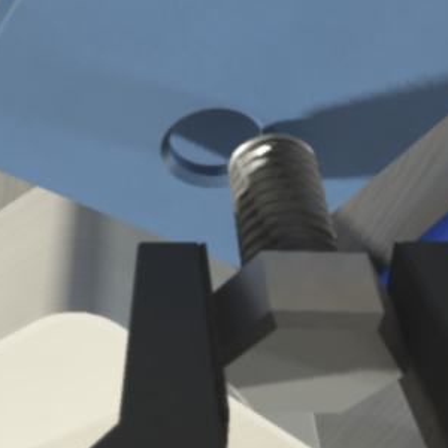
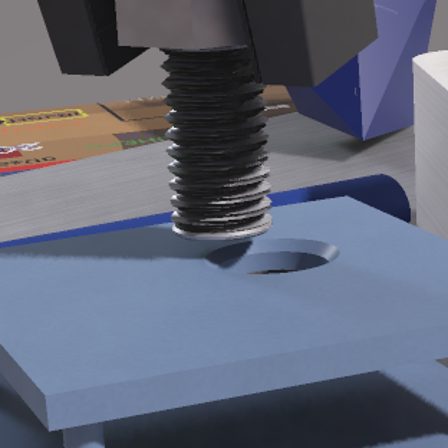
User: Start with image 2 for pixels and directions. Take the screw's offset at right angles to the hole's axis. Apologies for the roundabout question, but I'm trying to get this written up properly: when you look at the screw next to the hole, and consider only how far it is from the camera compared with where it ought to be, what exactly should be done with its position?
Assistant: Move it closer to the camera
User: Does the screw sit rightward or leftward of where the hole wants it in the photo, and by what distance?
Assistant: Leftward, 7 mm
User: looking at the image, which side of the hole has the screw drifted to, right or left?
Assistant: left
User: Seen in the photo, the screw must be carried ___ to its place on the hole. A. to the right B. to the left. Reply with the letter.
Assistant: A
